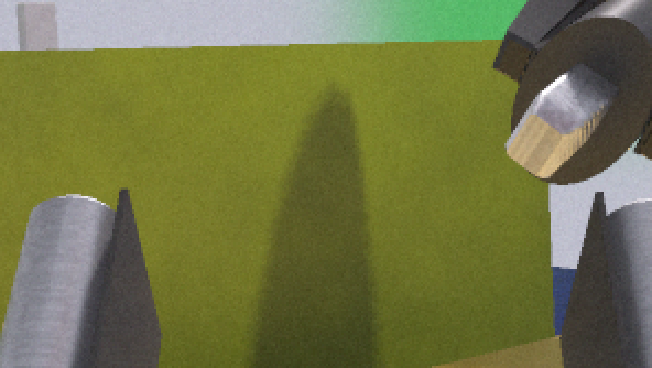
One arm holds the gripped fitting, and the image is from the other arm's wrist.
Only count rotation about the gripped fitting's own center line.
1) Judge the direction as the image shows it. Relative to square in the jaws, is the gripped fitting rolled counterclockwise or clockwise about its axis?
Clockwise
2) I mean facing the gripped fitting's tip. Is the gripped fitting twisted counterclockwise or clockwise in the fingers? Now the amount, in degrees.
Clockwise, 6°
